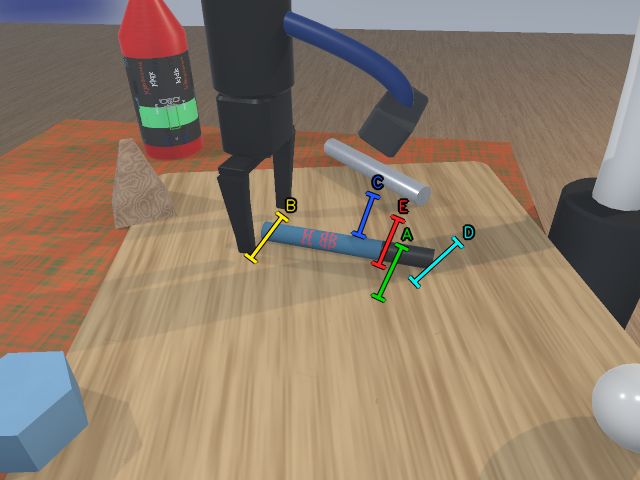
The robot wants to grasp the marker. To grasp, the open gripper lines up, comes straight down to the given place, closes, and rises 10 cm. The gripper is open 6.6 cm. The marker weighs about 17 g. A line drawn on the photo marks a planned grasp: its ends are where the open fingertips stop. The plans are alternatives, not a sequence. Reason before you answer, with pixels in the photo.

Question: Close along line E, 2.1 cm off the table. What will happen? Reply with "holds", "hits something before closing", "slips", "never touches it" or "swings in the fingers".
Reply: Open fingertips: [378, 265] and [397, 219]
Way in: clear.
Between the pads: nothing. They close 0.5 cm short of it.
Answer: never touches it

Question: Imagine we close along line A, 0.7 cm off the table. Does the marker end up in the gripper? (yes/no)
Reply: Open fingertips: [378, 297] and [401, 247]
Way in: clear.
The fingers overlap it by 0.9 cm from their tips.
Width at the pads: 1.6 cm
Once gripped, the pads press on it head-on.
Weight: about 17 g
Center of mass: [345, 244], 4.3 cm horizontally from the middle of where it's gripped
The pads can hold that.
Answer: yes
